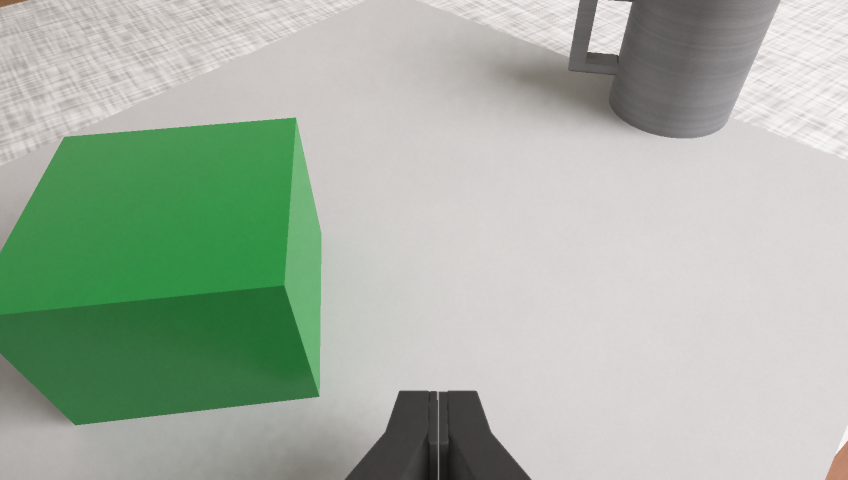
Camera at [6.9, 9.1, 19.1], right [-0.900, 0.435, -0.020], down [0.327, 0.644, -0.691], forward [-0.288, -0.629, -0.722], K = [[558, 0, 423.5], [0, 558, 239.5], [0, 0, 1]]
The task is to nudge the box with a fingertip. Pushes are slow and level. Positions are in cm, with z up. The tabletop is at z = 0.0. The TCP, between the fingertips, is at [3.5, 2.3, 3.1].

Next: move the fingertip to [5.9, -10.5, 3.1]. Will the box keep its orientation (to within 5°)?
No.

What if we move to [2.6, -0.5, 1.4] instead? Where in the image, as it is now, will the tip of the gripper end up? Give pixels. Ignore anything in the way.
[425, 370]

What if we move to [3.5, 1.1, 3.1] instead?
[419, 390]

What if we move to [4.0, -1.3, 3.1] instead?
[377, 340]

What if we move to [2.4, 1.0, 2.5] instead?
[449, 383]

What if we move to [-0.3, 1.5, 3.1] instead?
[530, 353]
